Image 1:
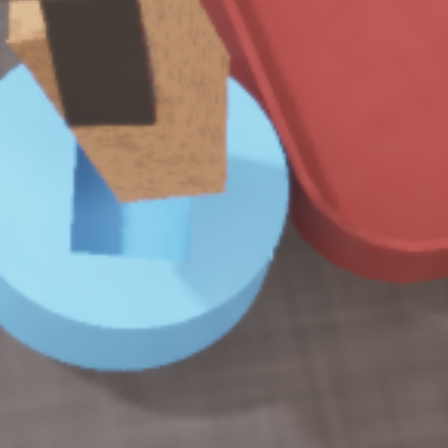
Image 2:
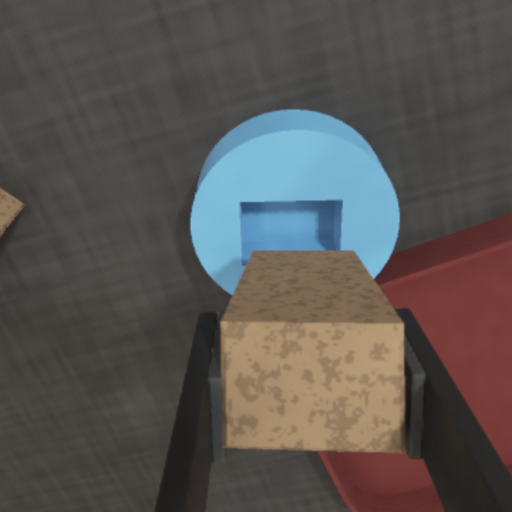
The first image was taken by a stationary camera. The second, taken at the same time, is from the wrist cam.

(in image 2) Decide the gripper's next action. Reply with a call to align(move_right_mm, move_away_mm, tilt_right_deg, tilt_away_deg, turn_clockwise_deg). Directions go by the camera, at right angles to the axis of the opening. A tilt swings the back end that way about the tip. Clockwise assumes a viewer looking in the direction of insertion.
align(-2.0, -7.3, 1, 23, 0)
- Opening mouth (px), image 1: (132, 185)
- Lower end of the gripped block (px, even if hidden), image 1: (176, 131)
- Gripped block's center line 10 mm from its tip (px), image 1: (164, 111)
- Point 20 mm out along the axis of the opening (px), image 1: (143, 142)
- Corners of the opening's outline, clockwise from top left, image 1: (77, 111), (193, 120), (188, 262), (69, 252)
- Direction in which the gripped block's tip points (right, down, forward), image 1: [0.40, 0.34, 0.85]
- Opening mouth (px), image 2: (290, 233)
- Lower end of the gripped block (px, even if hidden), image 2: (303, 284)
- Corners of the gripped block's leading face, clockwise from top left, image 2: (256, 252), (350, 252), (351, 317), (256, 316)
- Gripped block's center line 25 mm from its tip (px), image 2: (305, 306)
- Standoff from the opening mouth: 20.9 mm
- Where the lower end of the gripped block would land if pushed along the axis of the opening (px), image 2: (298, 250)
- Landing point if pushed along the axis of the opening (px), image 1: (163, 177)
